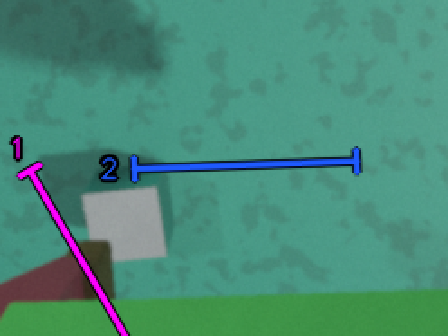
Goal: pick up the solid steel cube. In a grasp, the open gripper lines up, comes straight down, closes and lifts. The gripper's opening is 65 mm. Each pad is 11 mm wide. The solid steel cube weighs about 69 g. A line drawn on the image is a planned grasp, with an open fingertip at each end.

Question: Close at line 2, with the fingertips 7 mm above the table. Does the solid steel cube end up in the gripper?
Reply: No
